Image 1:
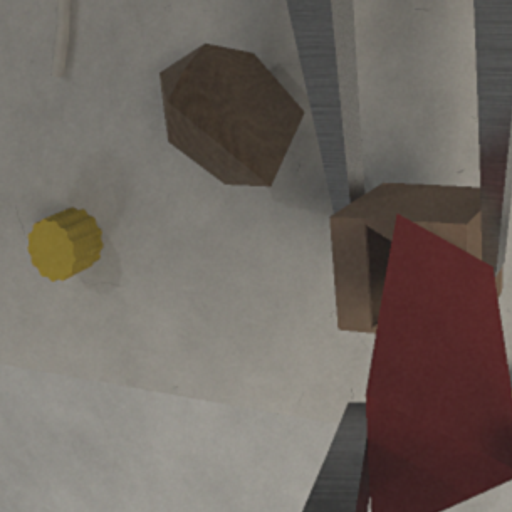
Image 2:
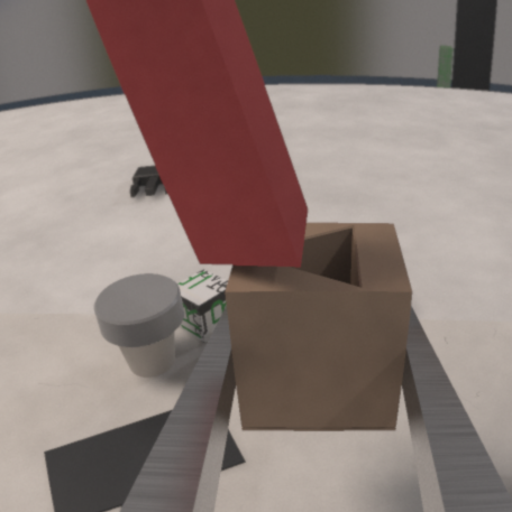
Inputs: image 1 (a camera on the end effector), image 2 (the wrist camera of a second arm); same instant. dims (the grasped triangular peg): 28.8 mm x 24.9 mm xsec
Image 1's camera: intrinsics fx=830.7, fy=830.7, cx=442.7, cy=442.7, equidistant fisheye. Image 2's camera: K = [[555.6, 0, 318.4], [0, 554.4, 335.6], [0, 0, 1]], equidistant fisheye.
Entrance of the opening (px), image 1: (398, 279)
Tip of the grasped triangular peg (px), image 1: (429, 265)
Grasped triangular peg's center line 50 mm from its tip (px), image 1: (425, 349)
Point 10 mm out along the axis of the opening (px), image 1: (385, 292)
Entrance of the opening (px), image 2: (318, 252)
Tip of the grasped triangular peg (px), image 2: (268, 244)
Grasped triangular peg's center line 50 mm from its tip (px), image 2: (183, 24)
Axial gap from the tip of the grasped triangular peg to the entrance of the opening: 5.5 mm
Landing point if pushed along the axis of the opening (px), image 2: (269, 267)
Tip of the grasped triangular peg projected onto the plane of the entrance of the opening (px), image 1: (435, 259)
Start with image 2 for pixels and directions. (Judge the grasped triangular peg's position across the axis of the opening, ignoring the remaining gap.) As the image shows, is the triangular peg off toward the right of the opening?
No
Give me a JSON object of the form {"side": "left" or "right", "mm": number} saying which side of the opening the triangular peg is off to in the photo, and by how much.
{"side": "left", "mm": 11.2}
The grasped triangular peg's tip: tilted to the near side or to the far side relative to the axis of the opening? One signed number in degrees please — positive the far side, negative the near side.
-2.0
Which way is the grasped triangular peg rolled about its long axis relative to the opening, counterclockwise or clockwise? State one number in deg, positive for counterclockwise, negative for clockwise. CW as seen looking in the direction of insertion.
-2.0
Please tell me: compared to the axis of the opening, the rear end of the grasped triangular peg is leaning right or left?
Left
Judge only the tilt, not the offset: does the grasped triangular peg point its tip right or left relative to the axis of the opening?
Right
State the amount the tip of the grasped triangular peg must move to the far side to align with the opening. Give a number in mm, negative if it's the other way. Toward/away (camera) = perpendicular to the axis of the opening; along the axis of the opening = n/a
+6.2
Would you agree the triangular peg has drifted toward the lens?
Yes
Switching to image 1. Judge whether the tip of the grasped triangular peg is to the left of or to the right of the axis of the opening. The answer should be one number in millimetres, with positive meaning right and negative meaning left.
+10.8
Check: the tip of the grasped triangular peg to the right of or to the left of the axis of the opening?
Right
